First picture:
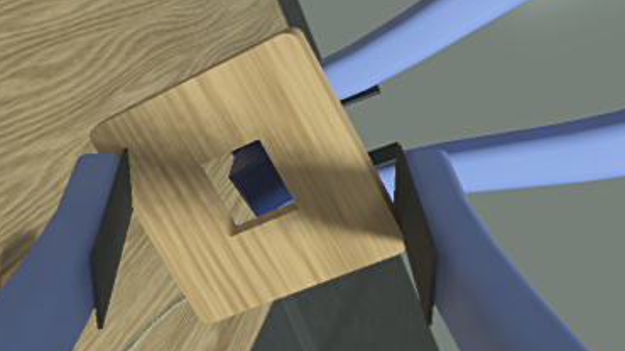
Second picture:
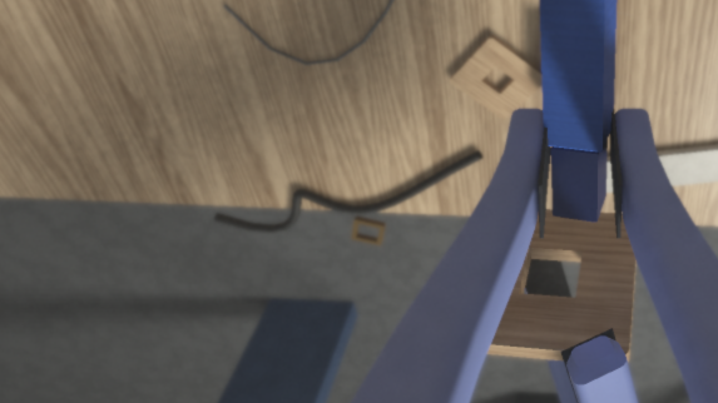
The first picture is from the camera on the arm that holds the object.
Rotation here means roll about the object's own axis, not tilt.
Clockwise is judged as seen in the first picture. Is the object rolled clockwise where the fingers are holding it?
No
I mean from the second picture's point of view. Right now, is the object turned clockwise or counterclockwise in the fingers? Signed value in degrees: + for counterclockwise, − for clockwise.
-29
